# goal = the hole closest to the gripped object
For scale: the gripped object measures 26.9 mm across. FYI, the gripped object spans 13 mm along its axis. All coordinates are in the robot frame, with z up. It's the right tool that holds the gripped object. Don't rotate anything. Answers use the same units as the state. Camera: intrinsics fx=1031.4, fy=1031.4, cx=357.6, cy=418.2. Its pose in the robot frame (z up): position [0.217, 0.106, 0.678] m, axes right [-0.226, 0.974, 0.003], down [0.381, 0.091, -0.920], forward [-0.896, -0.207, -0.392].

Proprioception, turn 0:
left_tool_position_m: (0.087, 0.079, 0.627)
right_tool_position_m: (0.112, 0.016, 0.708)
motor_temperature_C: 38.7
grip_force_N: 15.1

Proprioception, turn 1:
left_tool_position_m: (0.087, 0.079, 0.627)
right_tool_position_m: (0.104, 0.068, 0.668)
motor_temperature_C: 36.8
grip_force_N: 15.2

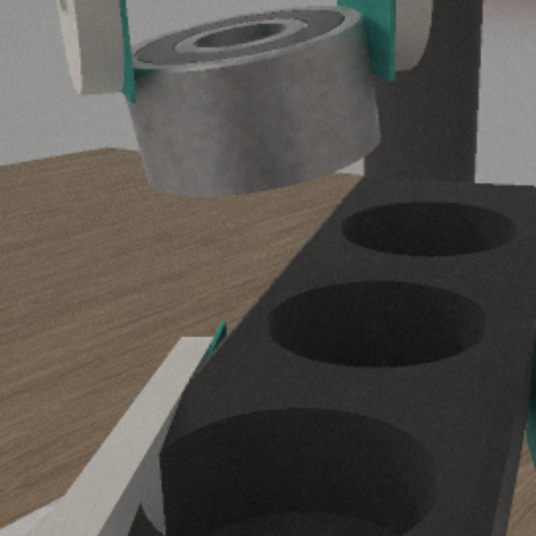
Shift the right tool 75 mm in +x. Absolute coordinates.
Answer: (0.179, 0.068, 0.668)

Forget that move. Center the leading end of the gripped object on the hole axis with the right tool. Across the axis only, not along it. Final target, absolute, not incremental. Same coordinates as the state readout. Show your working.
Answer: Now at (0.104, 0.068, 0.668)
Move by (-0.005, 0.012, 0.000)
x: 0.104 - 0.005 = 0.099
y: 0.068 + 0.012 = 0.080
z: 0.668 + 0.000 = 0.668
Answer: (0.099, 0.080, 0.668)

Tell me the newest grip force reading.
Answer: 15.2 N
